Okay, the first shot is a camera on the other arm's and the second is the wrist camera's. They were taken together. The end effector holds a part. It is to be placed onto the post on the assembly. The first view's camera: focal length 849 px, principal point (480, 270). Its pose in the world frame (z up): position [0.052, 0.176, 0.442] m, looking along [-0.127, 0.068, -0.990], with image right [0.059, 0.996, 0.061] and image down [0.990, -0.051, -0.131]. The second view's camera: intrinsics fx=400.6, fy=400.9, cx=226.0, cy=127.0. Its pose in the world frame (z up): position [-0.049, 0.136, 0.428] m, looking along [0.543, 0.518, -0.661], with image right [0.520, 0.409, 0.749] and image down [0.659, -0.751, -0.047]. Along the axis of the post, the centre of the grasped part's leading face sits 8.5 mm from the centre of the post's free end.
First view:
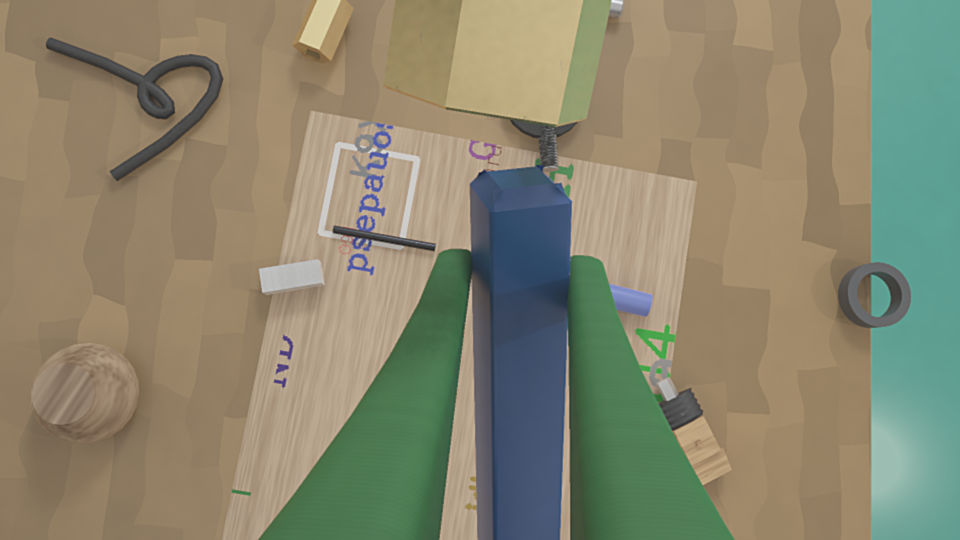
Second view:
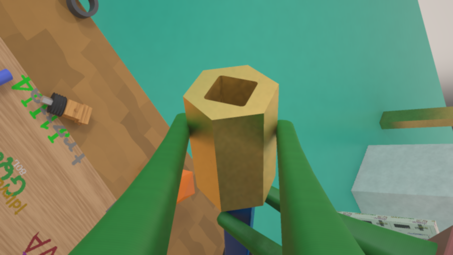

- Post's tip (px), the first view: (519, 177)
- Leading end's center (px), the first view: (486, 104)
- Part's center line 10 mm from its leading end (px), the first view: (504, 7)
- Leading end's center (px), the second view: (236, 182)
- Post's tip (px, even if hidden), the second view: (240, 184)
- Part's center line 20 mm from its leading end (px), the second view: (233, 128)
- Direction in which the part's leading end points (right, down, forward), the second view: [0.05, 0.75, 0.66]
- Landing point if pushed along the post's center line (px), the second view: (236, 195)
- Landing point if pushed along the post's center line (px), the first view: (487, 179)

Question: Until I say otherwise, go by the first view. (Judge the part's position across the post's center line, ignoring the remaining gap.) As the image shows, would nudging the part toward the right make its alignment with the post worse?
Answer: No

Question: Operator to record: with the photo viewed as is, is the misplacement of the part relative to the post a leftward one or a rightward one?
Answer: Leftward

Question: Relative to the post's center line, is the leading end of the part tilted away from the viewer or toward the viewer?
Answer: Toward

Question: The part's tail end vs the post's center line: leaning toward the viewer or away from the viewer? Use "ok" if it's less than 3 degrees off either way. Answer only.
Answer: Away

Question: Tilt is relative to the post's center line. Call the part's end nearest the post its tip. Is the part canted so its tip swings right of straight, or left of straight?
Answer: Left

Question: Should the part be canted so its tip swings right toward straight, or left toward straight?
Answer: Right

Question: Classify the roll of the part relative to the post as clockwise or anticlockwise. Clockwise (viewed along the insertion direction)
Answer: Clockwise

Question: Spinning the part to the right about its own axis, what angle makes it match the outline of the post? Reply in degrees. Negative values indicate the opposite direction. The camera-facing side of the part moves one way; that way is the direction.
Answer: +8

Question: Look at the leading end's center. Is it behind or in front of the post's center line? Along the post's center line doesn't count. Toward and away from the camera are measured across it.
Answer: In front
